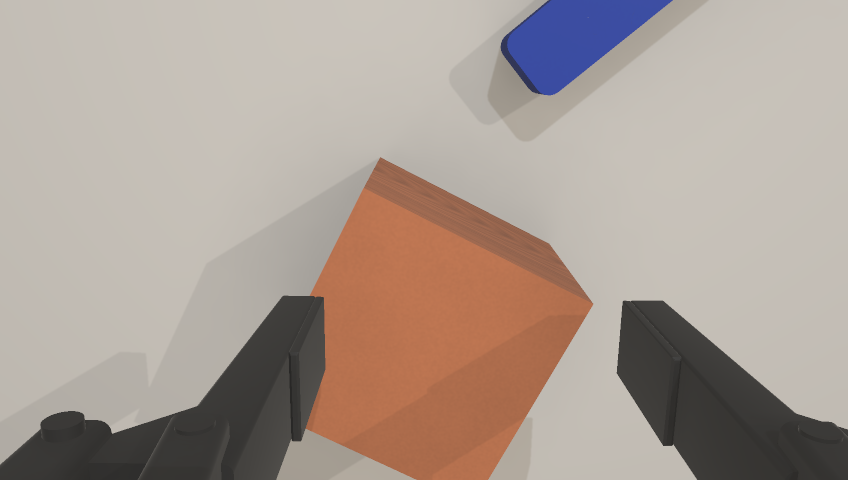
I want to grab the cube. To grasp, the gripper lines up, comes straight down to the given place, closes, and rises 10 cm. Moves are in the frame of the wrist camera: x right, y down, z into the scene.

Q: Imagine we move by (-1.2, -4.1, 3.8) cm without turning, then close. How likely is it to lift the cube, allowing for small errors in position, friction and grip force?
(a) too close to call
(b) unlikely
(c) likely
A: b

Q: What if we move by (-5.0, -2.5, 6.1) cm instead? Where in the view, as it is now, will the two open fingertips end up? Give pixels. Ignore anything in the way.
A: (180, 215) and (384, 218)

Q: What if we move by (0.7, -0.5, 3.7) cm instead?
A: (373, 293) and (605, 296)

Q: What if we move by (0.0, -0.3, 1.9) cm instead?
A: (338, 306) and (597, 310)

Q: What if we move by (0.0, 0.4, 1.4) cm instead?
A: (333, 341) and (601, 344)

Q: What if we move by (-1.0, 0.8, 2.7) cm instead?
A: (300, 352) and (545, 355)
